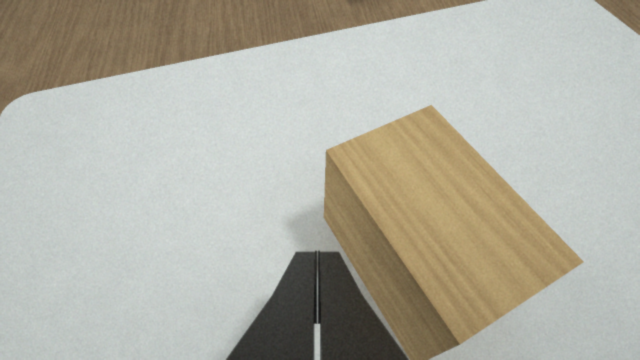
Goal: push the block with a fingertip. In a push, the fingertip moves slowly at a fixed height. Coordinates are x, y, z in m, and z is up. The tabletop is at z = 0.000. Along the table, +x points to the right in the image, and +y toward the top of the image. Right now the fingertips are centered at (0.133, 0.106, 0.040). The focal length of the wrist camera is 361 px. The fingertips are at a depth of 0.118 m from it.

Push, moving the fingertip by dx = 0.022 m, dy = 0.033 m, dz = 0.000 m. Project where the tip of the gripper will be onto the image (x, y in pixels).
(377, 184)

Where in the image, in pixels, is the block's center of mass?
(422, 234)

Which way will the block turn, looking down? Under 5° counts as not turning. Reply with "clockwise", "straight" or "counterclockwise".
clockwise

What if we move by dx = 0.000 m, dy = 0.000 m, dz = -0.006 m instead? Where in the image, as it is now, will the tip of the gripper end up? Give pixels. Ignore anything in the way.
(317, 274)
